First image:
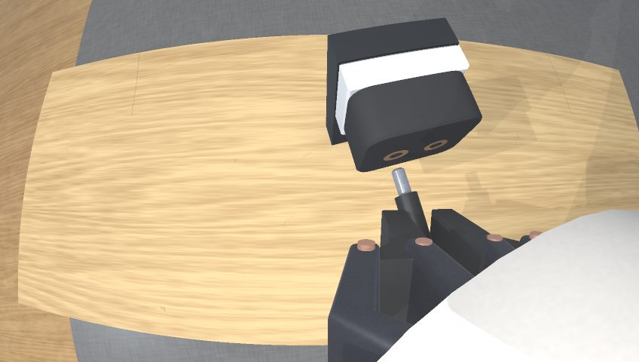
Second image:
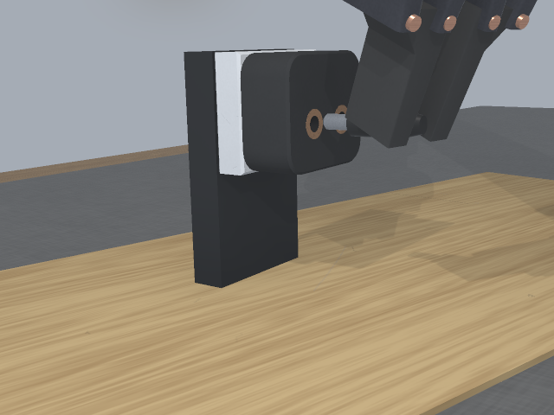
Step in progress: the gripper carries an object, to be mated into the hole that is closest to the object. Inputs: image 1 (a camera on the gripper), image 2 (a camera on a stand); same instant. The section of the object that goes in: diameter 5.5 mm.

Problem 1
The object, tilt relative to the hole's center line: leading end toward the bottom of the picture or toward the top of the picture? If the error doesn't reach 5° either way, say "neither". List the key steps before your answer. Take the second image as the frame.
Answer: Leading end at [326, 121]
30 mm back along its center line: [403, 124]
If it were straight, that would be at [403, 124]
The difference has a component of 0.6 px toward the top of the picture
At about 3.07 px/mm, that's 0.6 / 3.07 = 0.2 mm
Its tail end leans asin(0.2 / 30) = 0° that way
Answer: neither
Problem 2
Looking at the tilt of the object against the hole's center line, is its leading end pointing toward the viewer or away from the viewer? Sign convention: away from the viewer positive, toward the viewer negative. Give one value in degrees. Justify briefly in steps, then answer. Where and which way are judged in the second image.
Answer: If it were straight, the object would be seen about 58° from end-on
It's seen about 58° from end-on
Its tail end leans 58 - 58 = 0°
Answer: 0
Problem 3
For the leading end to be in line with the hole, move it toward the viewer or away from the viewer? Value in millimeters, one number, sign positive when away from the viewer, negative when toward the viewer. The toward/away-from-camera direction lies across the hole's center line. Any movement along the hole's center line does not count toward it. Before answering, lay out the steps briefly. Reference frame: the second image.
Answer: The second image: leading end at [326, 121], hole at [314, 124]
The first image: leading end at [397, 169], hole at [395, 155]
Let g be the gap along the axis, d the offset away from the second image's camera, and s the offset downward in the second image
s ≈ -1.1 mm
In the second image it looks 4.0 mm out along the axis: 0.84 g + 0.55 d = 4.0
In the first image it looks -1.3 mm across the axis (right is positive): 0.91 d - 0.41 s = -1.3
Solving: g = 6.0 mm, d = -1.9 mm
Answer: 1.9
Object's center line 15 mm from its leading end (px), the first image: [408, 204]
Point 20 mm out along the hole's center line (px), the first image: [411, 201]
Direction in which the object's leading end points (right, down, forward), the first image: [-0.26, -0.94, 0.24]
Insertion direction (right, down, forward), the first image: [-0.26, -0.94, 0.23]
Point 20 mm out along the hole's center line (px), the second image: [363, 126]
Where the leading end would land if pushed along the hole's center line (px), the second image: [311, 120]
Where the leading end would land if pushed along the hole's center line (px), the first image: [392, 155]
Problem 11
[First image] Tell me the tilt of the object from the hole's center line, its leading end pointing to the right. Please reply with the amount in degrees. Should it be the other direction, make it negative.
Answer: 0
